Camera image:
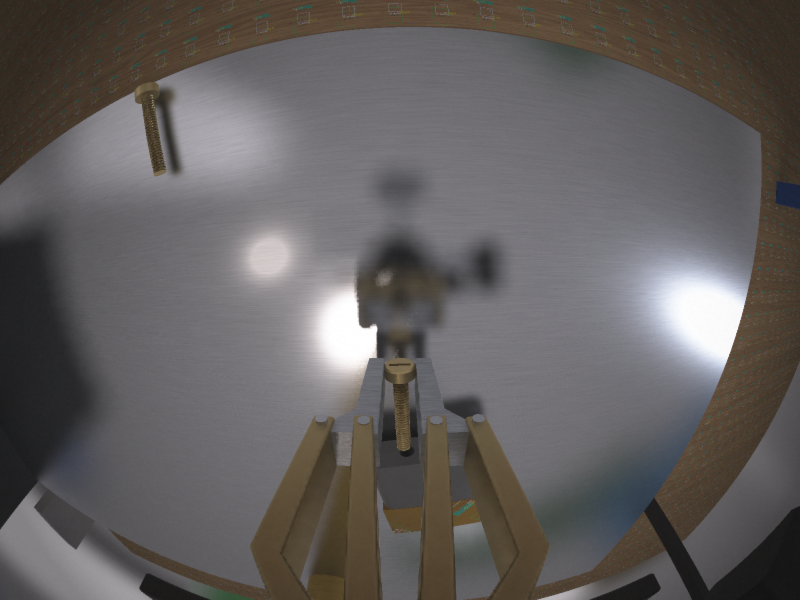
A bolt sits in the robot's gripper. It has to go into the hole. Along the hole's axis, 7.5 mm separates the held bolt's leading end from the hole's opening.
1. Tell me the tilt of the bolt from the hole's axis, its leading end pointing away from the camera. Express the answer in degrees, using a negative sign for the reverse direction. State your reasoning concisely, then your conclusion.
If it were straight, the bolt would be seen about 45° from end-on
It's seen about 45° from end-on
Its rear end leans 45 - 45 = 0°
Final answer: 0
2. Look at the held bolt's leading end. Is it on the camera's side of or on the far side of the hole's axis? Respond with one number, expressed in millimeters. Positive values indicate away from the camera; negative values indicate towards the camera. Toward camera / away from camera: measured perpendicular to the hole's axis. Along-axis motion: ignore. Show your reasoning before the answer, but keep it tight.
Leading end at (403, 446), hole at (407, 451)
Gap along the axis ≈ 7.5 mm
Pushed straight in, it lands at (406, 455)
Its miss has a component of 3.4 px towards the camera
Scale that way ≈ 1.2 px/mm
Offset = 3.4 / 1.2 = 2.8 mm
Final answer: -2.8
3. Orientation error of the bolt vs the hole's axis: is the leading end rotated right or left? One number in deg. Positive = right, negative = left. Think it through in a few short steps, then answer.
Leading end at (403, 446)
50 mm back along its center line: (400, 373)
If it were straight, that would be at (385, 376)
The difference has a component of 15.0 px right
At about 2.06 px/mm, that's 15.0 / 2.06 = 7.3 mm
Its rear end leans asin(7.3 / 50) = 8° that way, so its leading end points left
Final answer: -8
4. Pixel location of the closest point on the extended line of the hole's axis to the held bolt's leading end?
(404, 442)
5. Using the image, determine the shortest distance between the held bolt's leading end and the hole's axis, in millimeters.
3.1
